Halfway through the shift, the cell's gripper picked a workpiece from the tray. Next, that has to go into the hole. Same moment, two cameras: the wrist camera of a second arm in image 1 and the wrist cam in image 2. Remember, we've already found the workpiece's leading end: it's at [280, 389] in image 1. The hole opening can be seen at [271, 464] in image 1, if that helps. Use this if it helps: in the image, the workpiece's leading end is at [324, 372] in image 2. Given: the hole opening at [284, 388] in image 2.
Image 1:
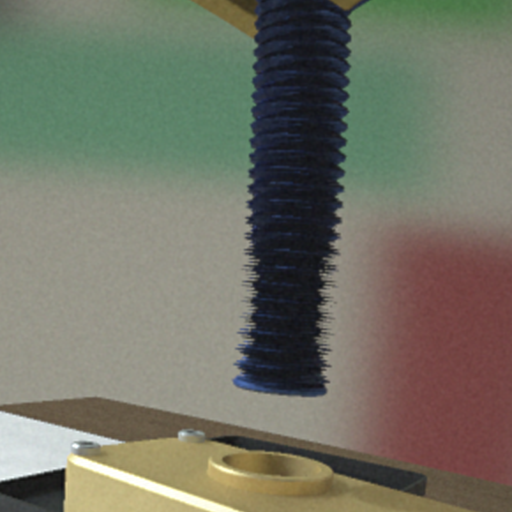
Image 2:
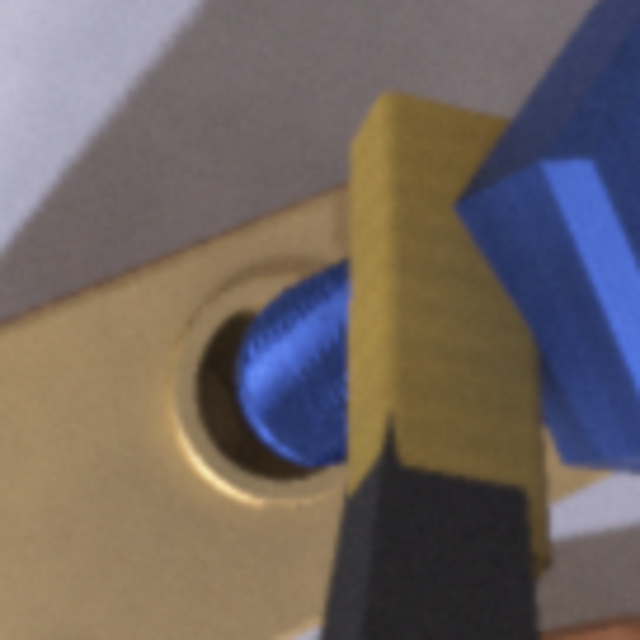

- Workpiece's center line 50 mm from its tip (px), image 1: [298, 142]
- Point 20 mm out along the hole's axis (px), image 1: [281, 366]
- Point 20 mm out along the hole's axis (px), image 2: [337, 369]
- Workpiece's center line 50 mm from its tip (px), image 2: [502, 312]
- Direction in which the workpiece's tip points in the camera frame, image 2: [-0.38, 0.27, 0.88]
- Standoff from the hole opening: 15.3 mm
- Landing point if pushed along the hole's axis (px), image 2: [284, 387]
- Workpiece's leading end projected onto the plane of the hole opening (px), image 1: [272, 464]

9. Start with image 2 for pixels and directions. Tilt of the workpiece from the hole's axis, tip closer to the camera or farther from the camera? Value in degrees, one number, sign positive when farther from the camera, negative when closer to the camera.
0
